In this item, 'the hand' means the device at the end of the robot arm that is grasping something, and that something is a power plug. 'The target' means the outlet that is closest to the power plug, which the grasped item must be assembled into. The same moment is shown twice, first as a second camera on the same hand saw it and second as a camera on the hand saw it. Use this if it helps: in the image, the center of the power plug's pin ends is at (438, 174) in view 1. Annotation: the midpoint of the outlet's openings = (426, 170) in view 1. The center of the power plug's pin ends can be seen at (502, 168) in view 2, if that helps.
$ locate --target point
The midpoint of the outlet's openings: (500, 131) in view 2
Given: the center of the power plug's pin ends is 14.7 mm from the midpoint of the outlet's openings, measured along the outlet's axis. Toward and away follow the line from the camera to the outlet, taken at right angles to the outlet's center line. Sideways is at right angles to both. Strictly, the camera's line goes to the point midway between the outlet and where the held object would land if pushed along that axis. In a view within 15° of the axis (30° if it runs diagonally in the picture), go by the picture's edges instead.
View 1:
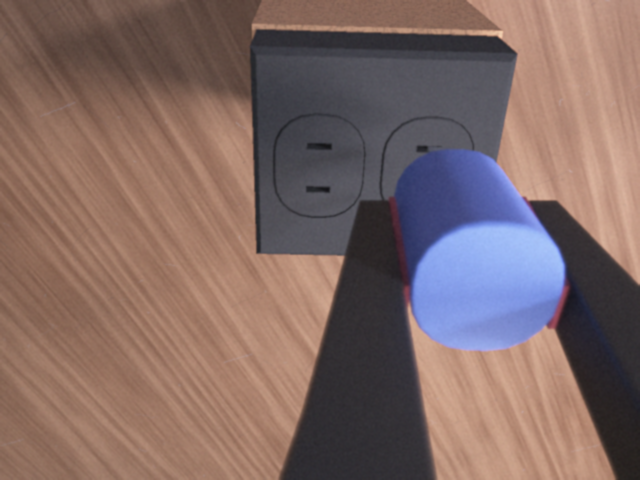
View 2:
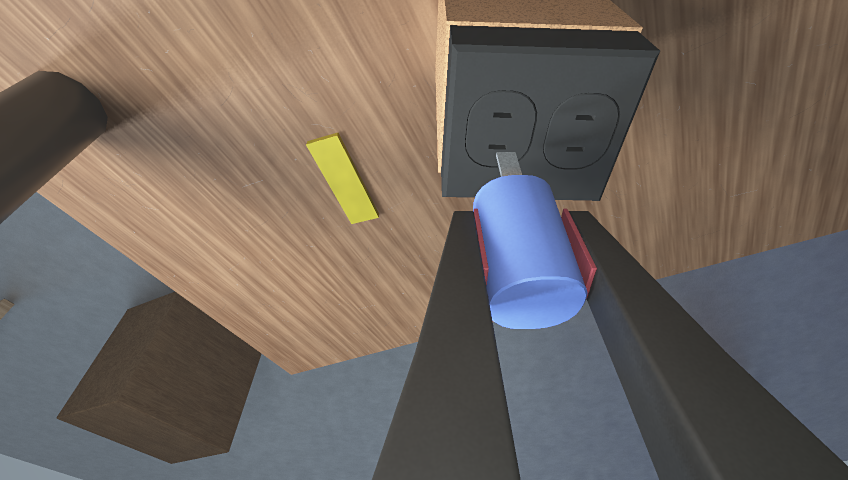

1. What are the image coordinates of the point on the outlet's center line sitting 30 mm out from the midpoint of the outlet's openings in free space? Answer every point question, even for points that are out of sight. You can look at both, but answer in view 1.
(446, 226)
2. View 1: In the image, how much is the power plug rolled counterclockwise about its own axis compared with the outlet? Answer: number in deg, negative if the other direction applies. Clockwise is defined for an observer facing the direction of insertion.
2
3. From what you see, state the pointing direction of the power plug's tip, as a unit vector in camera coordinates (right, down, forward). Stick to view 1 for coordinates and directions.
[0.04, -0.44, 0.90]
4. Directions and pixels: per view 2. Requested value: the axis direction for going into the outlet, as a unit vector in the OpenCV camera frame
[0.01, -0.69, 0.73]
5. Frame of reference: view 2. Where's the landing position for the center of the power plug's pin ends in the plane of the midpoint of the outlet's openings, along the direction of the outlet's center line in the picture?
(497, 145)
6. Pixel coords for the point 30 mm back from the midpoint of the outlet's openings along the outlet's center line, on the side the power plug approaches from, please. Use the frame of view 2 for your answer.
(512, 180)
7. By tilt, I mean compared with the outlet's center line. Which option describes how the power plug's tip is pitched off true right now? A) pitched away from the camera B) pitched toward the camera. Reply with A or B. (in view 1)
A
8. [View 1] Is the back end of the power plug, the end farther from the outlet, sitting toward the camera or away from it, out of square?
Toward the camera
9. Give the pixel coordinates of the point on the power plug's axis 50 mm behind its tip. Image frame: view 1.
(479, 274)
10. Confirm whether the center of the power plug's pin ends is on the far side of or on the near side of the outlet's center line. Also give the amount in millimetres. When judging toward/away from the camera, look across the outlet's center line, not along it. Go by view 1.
near side, 5.3 mm
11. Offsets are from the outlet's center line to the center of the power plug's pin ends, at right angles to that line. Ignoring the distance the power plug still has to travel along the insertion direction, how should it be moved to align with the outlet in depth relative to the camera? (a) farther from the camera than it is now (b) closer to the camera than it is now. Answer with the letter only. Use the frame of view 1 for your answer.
a
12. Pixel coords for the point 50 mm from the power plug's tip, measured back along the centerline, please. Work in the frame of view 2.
(532, 287)
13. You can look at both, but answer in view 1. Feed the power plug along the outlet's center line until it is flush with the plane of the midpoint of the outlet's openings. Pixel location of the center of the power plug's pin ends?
(428, 150)
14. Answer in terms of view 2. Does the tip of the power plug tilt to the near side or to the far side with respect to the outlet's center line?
near side
